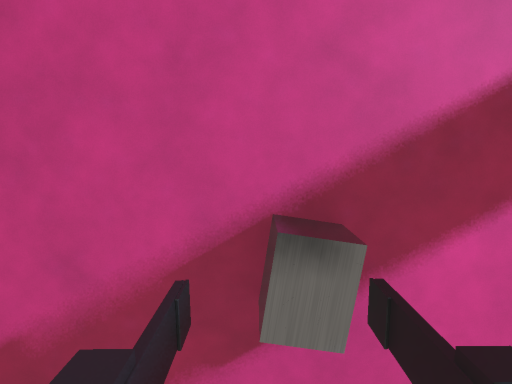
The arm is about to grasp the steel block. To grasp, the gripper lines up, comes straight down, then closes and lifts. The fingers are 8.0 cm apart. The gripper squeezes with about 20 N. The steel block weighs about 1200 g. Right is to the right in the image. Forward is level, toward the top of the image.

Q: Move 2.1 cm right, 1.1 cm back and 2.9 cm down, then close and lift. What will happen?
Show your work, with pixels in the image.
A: Open fingertips: [239, 292] and [382, 291]
Their height above the table: 4.8 cm
Way in: clear.
Between the pads: nothing. They close 0.2 cm short of it.
Answer: The fingers miss it, and close on air.
